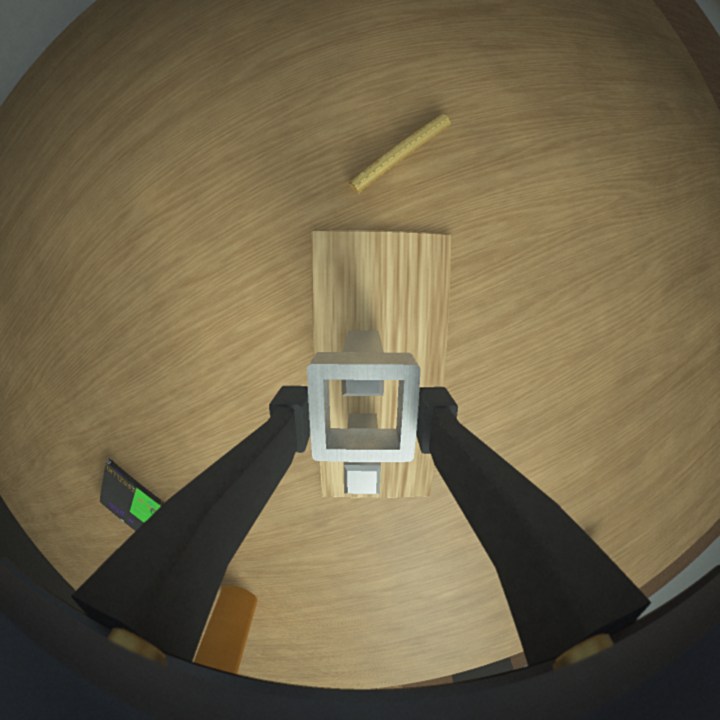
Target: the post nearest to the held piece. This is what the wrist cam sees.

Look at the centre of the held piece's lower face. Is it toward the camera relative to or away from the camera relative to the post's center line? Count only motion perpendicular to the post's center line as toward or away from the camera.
away

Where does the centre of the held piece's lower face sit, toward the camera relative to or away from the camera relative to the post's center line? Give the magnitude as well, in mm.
away, 5.4 mm
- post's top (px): [362, 377]
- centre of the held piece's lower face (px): [363, 398]
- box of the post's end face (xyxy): [346, 361, 379, 393]
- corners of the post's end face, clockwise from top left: [346, 361], [379, 361], [379, 393], [346, 393]
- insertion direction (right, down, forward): [0.01, -0.27, 0.96]
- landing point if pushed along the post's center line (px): [363, 390]
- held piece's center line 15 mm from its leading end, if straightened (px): [363, 415]
